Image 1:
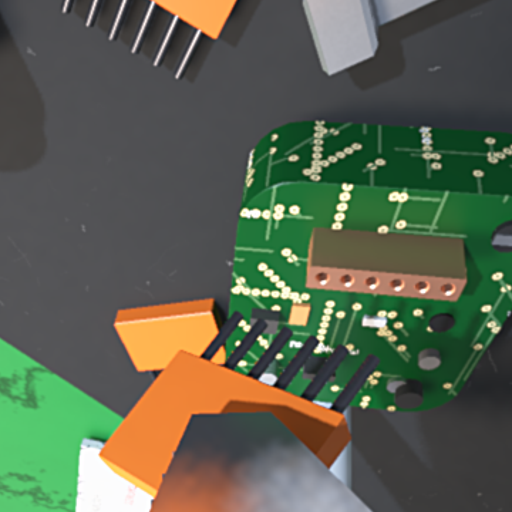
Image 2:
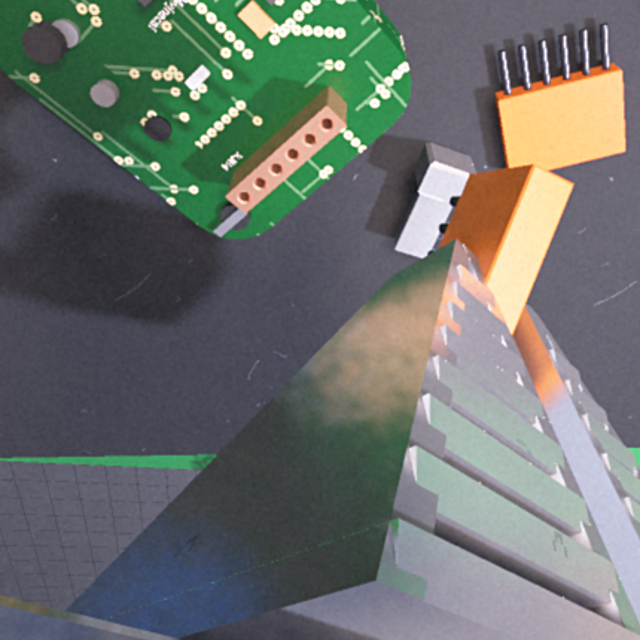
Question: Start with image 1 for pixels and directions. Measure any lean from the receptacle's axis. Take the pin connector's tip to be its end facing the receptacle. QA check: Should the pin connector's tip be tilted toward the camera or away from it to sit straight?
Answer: The tip should be tilted 9° away from the camera.

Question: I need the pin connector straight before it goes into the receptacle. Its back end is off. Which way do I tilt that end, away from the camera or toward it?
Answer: Toward the camera.

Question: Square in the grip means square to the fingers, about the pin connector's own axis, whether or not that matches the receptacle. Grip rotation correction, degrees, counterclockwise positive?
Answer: -15°

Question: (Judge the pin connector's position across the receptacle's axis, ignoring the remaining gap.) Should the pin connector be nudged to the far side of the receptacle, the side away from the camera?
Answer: Yes

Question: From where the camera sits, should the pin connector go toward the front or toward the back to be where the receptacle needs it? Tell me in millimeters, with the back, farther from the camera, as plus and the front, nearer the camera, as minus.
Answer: +24 mm

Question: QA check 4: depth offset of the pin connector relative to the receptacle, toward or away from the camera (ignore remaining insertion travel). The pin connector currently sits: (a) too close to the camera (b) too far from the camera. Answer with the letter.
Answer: a

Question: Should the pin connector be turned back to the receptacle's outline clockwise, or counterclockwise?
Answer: clockwise

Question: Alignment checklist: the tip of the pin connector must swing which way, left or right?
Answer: left

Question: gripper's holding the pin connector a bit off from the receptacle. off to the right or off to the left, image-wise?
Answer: to the left
